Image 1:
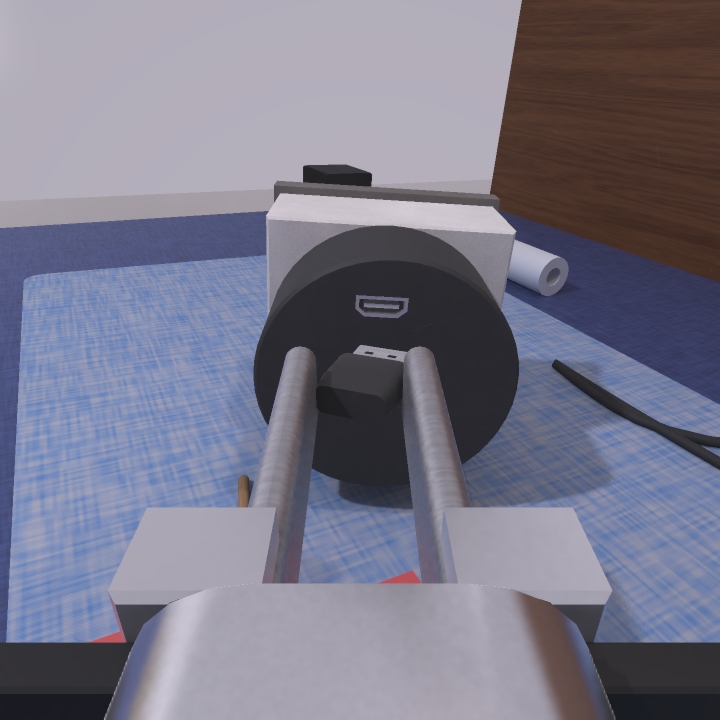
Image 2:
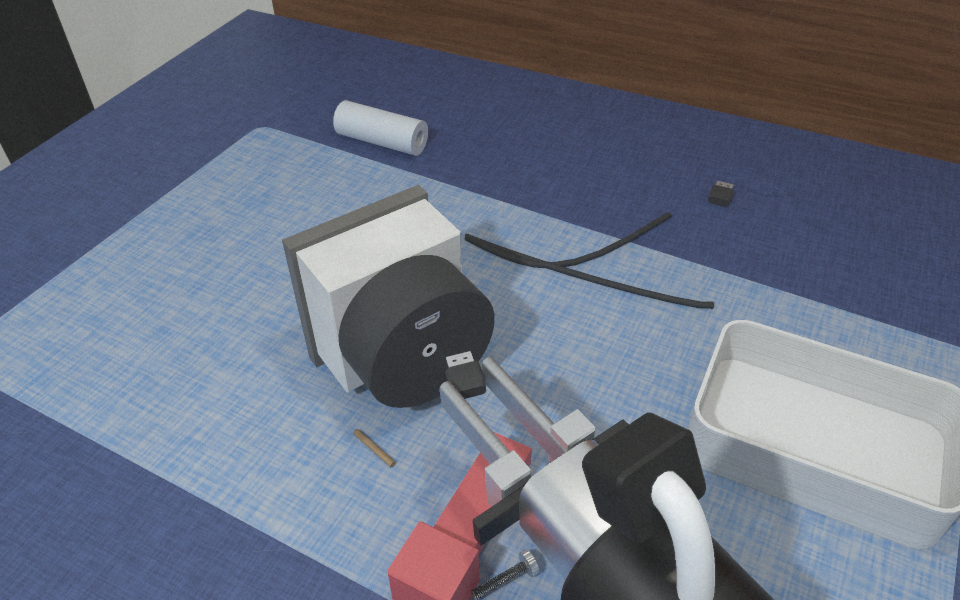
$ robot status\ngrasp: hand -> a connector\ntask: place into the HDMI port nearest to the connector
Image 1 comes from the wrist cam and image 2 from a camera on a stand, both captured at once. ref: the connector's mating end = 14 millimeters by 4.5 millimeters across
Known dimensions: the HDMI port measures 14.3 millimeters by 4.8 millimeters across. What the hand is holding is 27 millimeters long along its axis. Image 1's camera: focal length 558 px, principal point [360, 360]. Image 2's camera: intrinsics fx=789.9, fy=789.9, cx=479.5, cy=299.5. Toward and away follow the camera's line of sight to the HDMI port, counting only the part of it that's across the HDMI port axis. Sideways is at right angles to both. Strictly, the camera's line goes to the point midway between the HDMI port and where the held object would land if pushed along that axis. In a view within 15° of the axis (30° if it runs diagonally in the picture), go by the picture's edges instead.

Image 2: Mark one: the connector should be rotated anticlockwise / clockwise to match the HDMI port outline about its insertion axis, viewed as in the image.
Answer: clockwise
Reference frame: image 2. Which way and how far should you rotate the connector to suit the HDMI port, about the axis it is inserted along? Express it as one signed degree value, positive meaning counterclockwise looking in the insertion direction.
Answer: -4°
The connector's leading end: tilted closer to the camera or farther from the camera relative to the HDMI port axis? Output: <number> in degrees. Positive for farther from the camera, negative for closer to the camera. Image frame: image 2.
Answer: +9
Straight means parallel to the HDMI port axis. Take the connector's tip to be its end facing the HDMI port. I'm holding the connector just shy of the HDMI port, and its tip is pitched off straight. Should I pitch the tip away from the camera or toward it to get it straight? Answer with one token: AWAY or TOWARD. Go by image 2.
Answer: TOWARD
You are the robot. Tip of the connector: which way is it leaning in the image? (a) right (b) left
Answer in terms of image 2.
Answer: a
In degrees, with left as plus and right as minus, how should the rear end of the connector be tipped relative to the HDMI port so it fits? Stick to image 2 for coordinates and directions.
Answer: -18°
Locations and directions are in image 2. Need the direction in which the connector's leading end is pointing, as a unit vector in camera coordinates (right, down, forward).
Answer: [-0.26, -0.67, 0.69]
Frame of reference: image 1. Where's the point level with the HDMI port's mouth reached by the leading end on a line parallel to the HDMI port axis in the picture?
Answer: [381, 309]
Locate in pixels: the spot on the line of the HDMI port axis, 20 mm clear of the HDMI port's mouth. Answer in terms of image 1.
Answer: [384, 333]
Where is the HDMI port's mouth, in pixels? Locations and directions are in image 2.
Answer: [427, 321]
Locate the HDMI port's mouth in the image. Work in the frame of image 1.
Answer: [381, 307]
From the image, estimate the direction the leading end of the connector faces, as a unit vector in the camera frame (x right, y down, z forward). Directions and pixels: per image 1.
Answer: [0.34, -0.41, 0.84]
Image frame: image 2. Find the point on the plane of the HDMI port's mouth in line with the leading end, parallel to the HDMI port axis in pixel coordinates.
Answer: [427, 322]
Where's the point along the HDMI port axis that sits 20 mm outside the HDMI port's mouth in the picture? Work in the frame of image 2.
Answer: [446, 342]
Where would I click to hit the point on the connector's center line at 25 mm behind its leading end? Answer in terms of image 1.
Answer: [352, 400]
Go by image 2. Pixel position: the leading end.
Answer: [458, 356]
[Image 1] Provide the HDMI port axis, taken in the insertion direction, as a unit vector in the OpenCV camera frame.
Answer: [0.00, -0.46, 0.89]
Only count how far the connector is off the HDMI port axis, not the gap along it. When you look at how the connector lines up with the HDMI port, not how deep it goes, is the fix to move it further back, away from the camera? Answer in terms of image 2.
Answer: No
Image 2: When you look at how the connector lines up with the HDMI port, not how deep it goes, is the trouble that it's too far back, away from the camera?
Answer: Yes
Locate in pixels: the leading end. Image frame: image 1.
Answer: [385, 355]
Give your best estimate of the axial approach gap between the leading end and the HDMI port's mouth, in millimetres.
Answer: 32.0 mm
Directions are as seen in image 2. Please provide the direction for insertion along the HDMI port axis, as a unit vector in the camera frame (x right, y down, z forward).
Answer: [-0.57, -0.57, 0.59]
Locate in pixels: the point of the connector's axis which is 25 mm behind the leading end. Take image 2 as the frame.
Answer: [469, 390]
